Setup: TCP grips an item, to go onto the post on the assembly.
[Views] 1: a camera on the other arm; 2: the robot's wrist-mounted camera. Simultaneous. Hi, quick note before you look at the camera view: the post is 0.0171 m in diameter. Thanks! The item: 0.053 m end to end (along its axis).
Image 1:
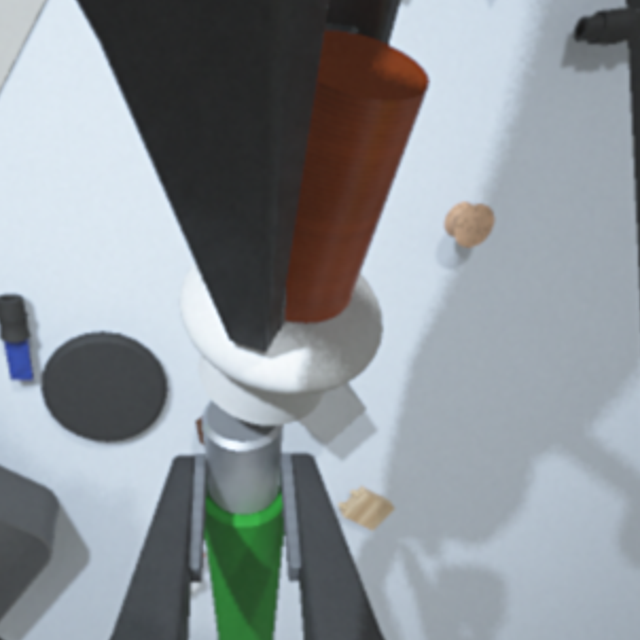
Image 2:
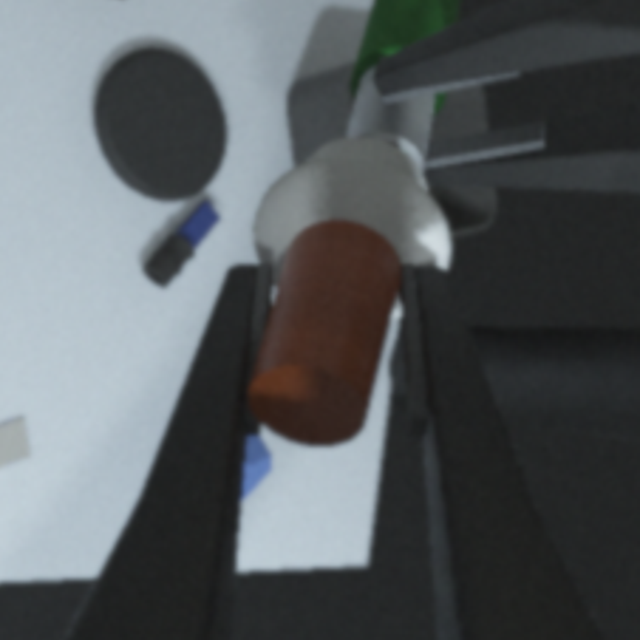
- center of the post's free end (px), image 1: [242, 414]
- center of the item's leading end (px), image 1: [262, 373]
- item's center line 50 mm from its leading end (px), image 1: [349, 95]
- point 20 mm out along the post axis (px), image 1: [241, 339]
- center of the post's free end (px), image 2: [380, 168]
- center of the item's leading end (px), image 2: [362, 193]
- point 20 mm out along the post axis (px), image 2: [365, 240]
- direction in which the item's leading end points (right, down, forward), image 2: [0.20, -0.59, 0.79]
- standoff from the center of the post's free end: 11 mm
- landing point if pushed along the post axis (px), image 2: [371, 154]
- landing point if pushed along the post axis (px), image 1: [261, 412]
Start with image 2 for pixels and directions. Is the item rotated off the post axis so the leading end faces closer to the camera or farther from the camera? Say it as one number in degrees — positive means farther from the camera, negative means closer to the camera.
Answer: +12
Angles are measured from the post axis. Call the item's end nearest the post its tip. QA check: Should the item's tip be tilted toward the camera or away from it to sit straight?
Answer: The tip should be tilted 12° toward the camera.
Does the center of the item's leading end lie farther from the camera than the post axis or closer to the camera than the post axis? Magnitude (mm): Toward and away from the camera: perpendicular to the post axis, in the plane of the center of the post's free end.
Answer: closer, 3 mm
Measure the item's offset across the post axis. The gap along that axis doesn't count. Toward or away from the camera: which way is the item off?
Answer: Toward the camera
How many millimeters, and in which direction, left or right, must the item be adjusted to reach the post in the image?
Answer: 2 mm, right
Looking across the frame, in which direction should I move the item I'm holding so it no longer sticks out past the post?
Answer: To the right.
